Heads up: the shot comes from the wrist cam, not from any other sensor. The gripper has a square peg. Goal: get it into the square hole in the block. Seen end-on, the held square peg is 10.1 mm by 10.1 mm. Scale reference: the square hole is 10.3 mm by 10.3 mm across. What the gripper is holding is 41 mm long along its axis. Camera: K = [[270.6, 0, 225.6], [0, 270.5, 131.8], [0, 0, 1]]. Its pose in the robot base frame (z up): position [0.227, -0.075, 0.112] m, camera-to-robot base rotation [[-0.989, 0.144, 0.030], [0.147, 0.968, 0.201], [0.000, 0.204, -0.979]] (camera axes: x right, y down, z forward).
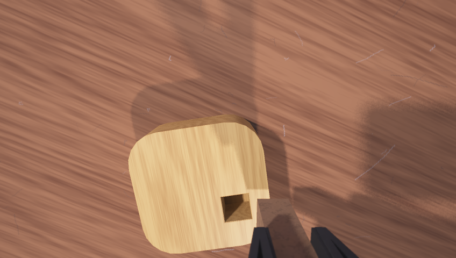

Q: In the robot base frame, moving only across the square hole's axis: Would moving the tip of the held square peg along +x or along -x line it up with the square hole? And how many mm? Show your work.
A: Move right ≈ -11.7 mm, along [-1.00, -0.06, 0.00]
Move to the far side ≈ 1.6 mm, along [-0.06, 1.00, 0.00]
x: -11.7 × -1.0 + 1.6 × -0.06 = 11.6 mm
Answer: 11.6 mm +x
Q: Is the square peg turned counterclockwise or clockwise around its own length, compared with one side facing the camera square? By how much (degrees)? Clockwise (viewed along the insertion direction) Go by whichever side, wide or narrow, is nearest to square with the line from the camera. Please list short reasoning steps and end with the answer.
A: Across its tip, its midline runs from [256, 213] to [287, 213]
Square to the camera, that would run from [257, 217] to [287, 208]
So it's rolled about 19° clockwise
Answer: 19 degrees clockwise
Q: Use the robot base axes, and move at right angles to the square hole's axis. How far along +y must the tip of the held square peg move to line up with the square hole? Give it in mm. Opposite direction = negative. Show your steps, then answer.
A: Move right ≈ -11.7 mm, along [-1.00, -0.06, 0.00]
Move to the far side ≈ 1.6 mm, along [-0.06, 1.00, 0.00]
y: -11.7 × -0.06 + 1.6 × 1.0 = 2.3 mm
Answer: 2.3
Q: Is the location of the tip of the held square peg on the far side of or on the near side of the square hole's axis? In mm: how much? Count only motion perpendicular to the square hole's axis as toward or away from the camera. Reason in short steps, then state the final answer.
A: Tip at [272, 213], square hole at [236, 208]
Gap along the axis ≈ 10.9 mm
Pushed straight in, it lands at [267, 198]
Its miss has a component of 4.0 px to the near side
Scale that way ≈ 2.53 px/mm
Offset = 4.0 / 2.53 = 1.6 mm
Answer: 1.6 mm to the near side
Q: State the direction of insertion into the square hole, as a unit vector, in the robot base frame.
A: [0.00, 0.00, -1.00]
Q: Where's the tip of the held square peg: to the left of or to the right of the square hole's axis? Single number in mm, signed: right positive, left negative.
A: 11.7
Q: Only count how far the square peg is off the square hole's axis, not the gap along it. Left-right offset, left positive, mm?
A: -11.7 mm
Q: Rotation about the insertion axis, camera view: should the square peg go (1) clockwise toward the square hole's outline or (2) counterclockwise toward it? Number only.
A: 2
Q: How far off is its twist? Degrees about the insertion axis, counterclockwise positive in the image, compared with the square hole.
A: -9
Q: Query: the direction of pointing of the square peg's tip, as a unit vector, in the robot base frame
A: [0.00, 0.00, -1.00]
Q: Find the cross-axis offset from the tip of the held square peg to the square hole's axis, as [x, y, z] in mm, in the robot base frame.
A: [11.6, 2.2, 0.0]
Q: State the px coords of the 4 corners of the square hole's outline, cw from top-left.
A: [220, 197], [248, 193], [252, 218], [224, 222]
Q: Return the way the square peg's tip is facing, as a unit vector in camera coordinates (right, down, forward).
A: [0.00, -0.20, 0.98]
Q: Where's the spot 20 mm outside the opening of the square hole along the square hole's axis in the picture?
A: [239, 240]
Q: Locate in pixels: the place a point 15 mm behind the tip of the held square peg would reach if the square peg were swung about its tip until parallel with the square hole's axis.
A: [281, 240]
